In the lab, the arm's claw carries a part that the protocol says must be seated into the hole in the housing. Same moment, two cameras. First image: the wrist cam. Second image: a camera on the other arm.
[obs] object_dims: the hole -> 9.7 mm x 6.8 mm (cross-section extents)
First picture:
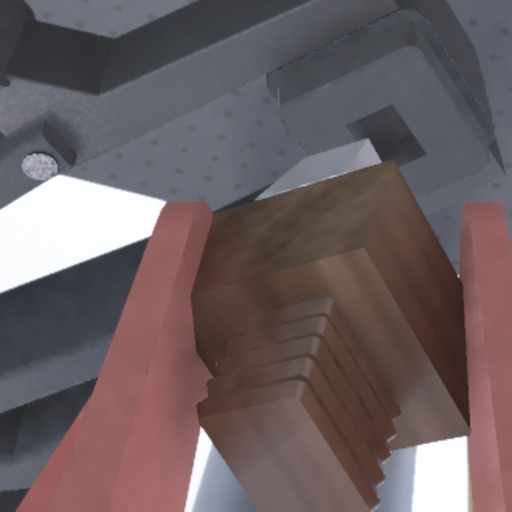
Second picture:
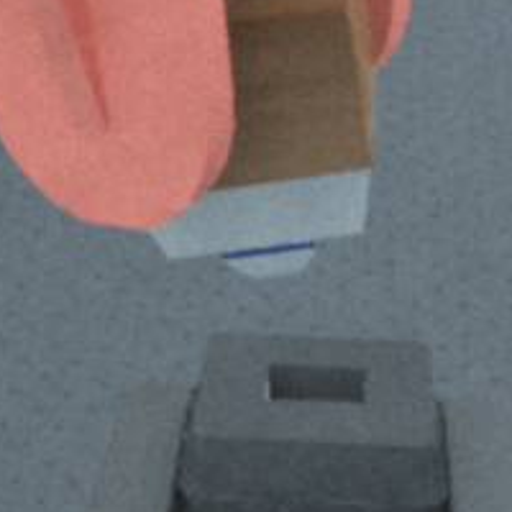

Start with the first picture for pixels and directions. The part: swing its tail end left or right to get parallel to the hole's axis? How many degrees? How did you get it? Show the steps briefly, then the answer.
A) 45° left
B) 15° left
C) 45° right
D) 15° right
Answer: Tip at [380, 182]
30 mm back along its center line: [313, 381]
If it were straight, that would be at [398, 408]
The difference has a component of 82.6 px left
At about 10.93 px/mm, that's 82.6 / 10.93 = 7.6 mm
Its tail end leans asin(7.6 / 30) = 15° that way, so its tip points right
=> D

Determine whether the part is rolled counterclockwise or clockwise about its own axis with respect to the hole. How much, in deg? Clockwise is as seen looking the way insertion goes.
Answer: 1° clockwise

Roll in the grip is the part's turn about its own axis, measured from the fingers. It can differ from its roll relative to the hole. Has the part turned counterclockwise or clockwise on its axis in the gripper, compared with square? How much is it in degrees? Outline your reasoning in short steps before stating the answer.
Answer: Across its tip, its midline runs from [369, 186] to [391, 179]
Square in the fingers, that would run from [367, 181] to [392, 184]
So it's rolled about 27° counterclockwise
=> 27° counterclockwise

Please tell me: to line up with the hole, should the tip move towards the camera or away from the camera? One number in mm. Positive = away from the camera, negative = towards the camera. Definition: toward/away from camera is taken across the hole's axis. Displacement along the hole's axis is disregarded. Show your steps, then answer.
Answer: The first picture: tip at [380, 182], hole at [386, 140]
The second picture: tip at [278, 265], hole at [317, 383]
Let g be the gap along the axis, d the offset away from the first picture's camera, and s the offset to the right in the first picture
s ≈ -1.3 mm
In the first picture it looks 4.8 mm out along the axis: 0.65 g + 0.76 d + 0.01 s = 4.8
In the second picture it looks 10.7 mm out along the axis: 0.87 g - 0.2 d + 0.45 s = 10.7
Solving: g = 12.1 mm, d = -4.0 mm
=> 4.0

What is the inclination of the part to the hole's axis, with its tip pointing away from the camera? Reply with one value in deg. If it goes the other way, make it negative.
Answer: 7

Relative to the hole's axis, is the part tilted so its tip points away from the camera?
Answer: yes

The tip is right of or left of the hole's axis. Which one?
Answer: left

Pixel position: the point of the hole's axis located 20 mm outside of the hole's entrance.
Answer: [397, 256]

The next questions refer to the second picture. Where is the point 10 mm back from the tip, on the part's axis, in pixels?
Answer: [256, 172]

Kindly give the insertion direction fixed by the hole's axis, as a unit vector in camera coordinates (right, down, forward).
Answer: [-0.04, 0.78, 0.62]

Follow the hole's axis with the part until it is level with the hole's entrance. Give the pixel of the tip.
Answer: [275, 379]

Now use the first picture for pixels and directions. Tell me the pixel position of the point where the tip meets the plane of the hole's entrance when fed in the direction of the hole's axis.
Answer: [374, 117]
